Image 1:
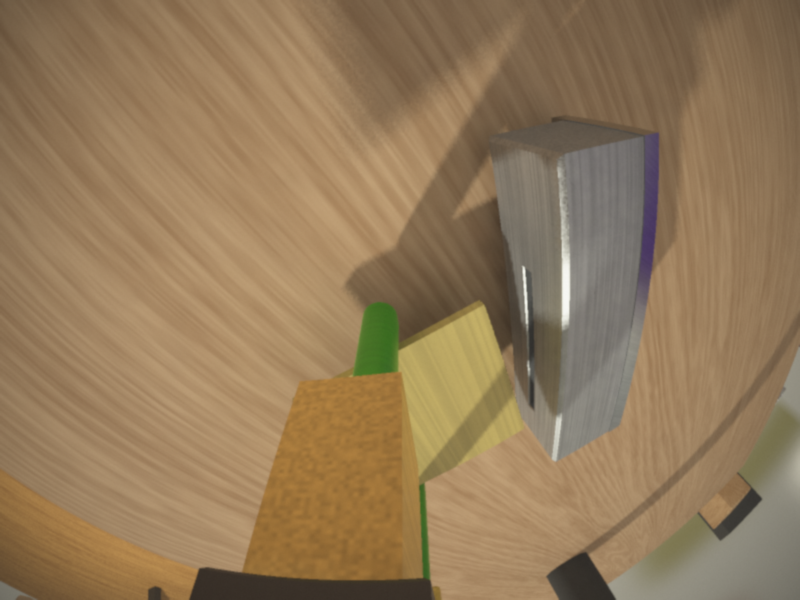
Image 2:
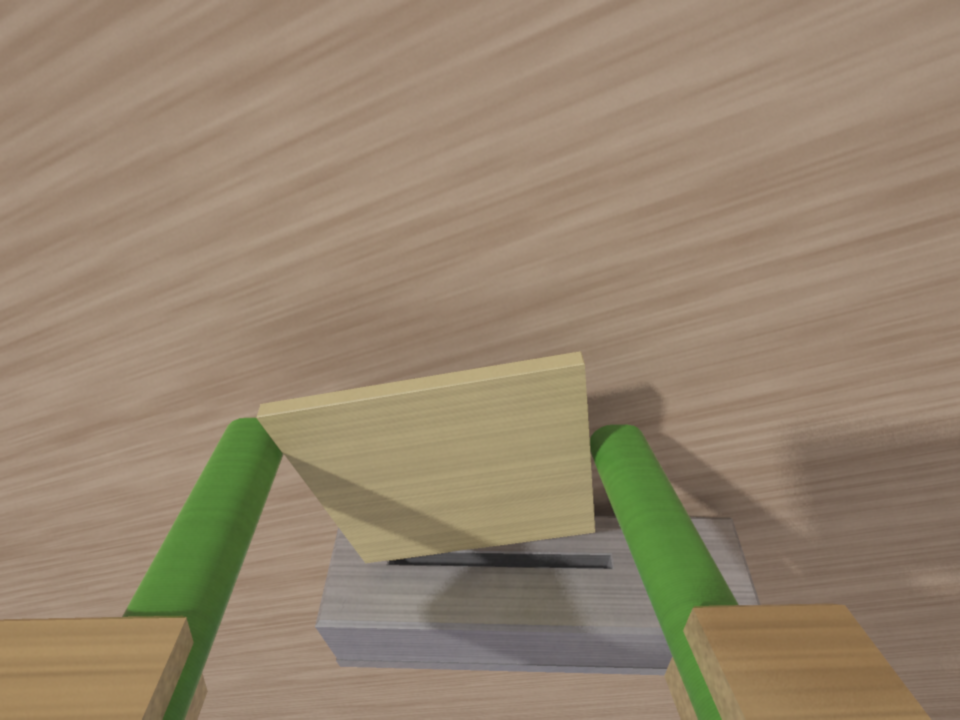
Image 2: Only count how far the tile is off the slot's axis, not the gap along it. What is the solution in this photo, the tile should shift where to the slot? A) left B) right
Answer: B
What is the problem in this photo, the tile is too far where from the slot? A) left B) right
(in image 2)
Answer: A
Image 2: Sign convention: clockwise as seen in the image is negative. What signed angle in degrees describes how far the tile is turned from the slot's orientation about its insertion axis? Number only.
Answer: 5
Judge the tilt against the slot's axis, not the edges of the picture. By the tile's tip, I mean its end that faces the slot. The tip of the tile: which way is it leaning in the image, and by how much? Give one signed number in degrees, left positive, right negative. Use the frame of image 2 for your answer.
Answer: -9°
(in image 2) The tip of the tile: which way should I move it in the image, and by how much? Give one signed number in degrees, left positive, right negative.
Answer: 9°
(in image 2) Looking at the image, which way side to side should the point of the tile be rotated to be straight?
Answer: Left
